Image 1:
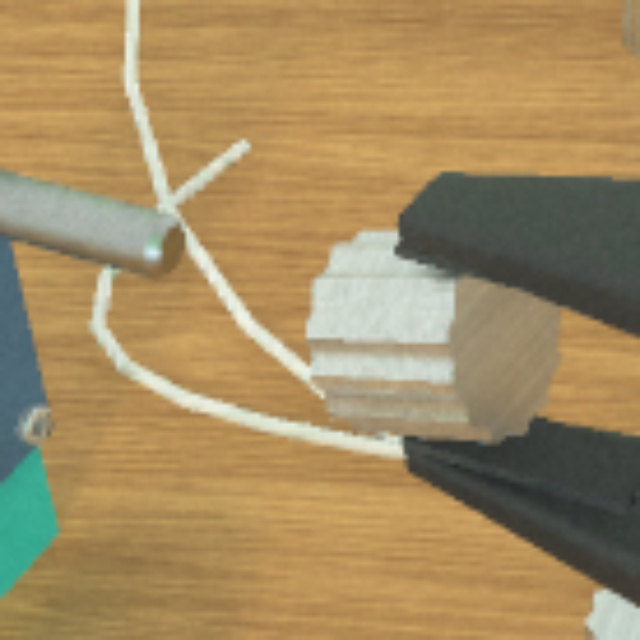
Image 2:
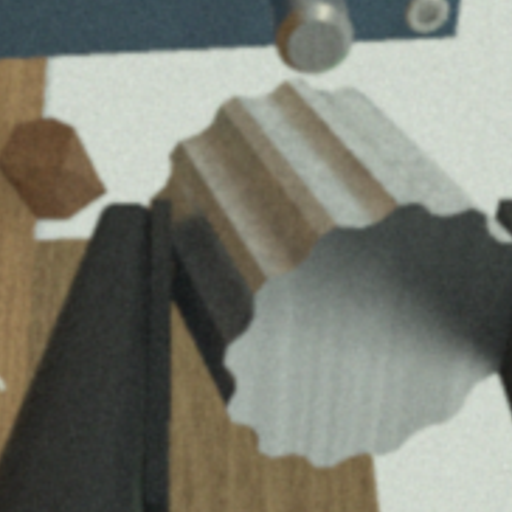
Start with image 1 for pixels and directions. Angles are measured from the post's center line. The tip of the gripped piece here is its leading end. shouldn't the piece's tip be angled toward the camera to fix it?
yes

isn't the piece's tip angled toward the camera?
no

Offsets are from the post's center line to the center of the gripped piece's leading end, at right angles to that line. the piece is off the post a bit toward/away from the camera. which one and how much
away, 5 mm

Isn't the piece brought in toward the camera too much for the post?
No

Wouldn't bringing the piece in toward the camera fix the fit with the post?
Yes

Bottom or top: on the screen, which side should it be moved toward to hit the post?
top

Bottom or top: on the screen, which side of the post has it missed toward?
bottom

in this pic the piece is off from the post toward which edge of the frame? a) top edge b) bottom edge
b

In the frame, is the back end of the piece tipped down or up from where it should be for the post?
up
